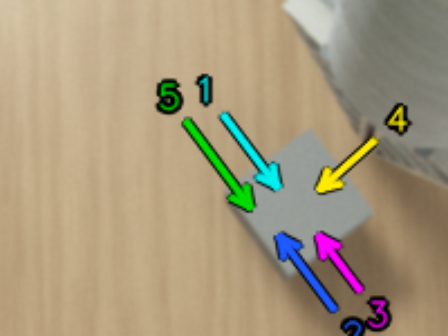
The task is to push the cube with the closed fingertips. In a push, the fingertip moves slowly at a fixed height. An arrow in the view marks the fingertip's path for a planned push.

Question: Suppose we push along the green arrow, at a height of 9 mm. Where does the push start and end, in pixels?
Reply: From [186, 122] to [249, 206]

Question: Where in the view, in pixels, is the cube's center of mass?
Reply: [297, 207]

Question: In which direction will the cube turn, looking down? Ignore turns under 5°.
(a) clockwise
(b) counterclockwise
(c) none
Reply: b
